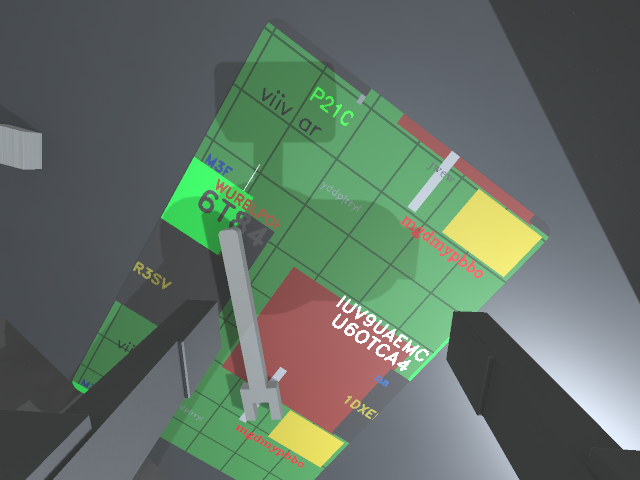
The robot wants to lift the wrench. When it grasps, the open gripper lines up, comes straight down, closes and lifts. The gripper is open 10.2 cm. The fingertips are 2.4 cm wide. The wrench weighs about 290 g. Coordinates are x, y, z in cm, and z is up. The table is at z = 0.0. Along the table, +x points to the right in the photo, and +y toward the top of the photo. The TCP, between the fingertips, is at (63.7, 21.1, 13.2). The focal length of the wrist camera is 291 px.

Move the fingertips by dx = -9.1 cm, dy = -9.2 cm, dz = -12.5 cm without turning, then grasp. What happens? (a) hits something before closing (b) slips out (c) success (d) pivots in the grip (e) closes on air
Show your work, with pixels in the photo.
Open fingertips: (186, 336) and (291, 341)
Their height above the table: 0.6 cm
Way in: clear.
The fingers overlap it by 0.4 cm from their tips.
Width at the pads: 1.7 cm
Once gripped, the pads press on it head-on.
Weight: about 290 g
Center of mass: (250, 339), 0.1 cm horizontally from the middle of where it's gripped
The pads can hold that.
Answer: c

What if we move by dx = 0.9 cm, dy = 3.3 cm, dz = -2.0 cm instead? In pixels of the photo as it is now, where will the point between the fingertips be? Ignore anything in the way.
(353, 246)

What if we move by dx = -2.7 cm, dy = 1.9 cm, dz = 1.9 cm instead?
(260, 309)

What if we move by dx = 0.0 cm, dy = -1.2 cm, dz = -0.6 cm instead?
(332, 344)

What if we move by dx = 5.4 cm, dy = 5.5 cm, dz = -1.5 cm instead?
(457, 202)

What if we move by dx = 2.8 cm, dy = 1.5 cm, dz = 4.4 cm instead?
(430, 374)

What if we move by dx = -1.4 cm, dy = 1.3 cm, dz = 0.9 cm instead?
(298, 313)

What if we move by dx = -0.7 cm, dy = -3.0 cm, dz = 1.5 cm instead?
(315, 411)

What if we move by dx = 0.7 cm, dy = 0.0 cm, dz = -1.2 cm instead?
(347, 316)
